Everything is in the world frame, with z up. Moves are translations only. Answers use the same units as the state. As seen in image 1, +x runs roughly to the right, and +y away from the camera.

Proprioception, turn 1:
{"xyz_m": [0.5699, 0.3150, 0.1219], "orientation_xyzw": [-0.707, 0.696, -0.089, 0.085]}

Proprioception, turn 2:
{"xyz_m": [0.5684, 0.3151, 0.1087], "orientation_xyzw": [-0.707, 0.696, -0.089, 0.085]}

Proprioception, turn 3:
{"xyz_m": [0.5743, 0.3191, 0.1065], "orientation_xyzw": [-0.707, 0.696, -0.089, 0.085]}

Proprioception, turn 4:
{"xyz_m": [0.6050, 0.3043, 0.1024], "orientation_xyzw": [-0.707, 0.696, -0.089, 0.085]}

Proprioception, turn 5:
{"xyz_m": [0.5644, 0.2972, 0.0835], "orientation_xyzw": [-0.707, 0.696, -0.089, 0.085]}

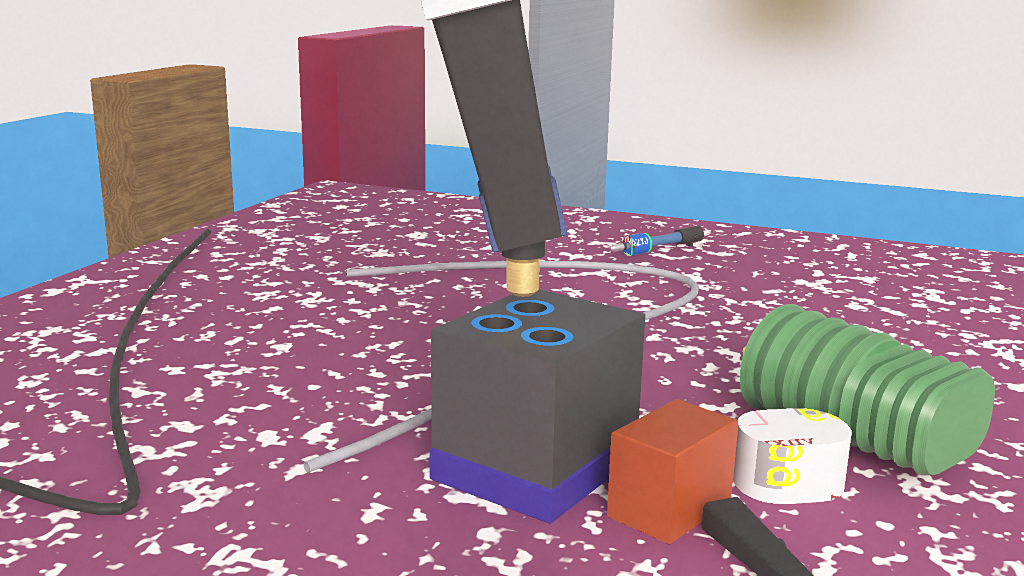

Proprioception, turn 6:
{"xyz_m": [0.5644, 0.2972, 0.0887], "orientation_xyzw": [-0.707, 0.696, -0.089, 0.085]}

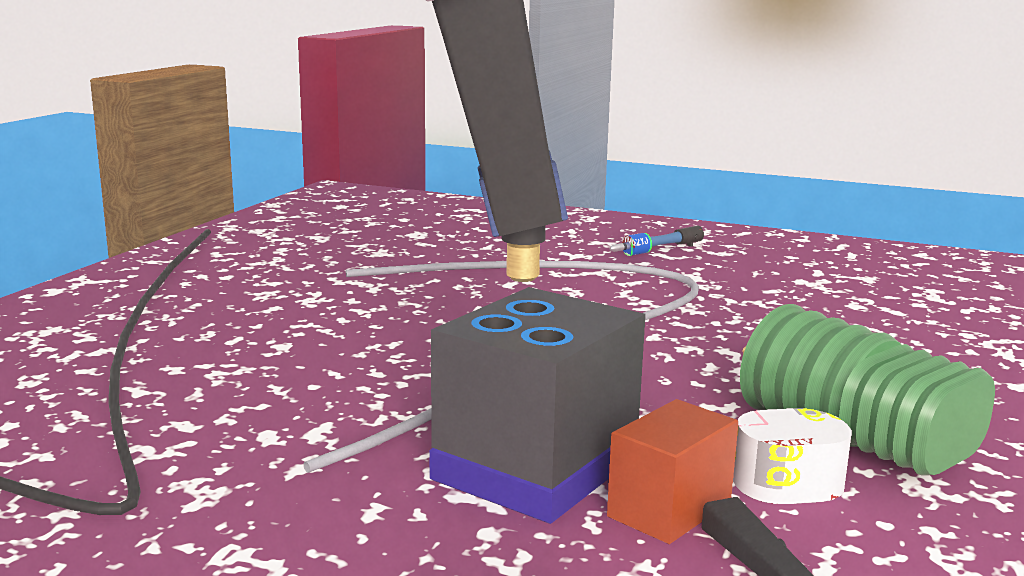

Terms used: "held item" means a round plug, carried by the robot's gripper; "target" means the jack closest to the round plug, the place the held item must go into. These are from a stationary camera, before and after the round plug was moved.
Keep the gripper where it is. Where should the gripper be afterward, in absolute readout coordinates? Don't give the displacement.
[0.5644, 0.2972, 0.0887]
